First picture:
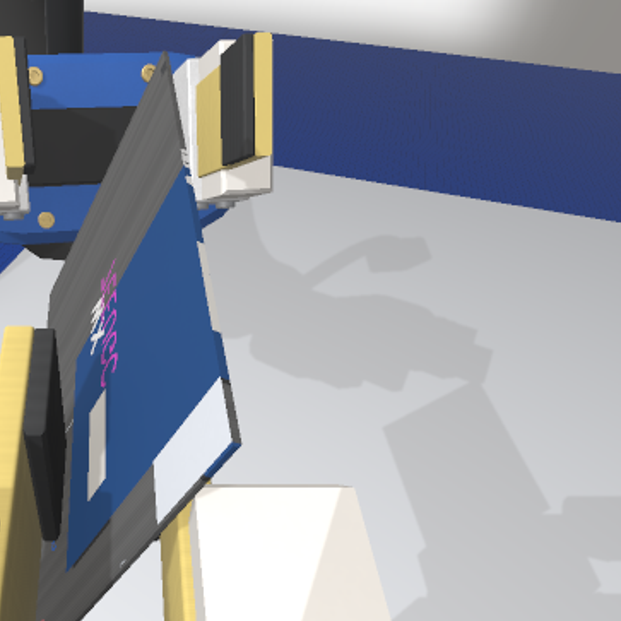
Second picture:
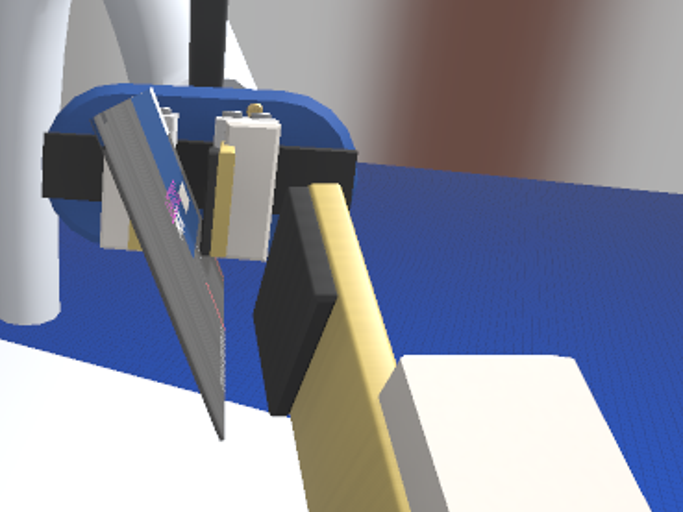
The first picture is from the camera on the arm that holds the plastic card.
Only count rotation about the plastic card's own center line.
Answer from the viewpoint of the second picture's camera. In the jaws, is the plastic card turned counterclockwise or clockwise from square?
Counterclockwise
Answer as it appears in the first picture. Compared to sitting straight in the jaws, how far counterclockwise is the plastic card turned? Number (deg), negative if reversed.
-25
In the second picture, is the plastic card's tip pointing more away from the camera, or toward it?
Toward
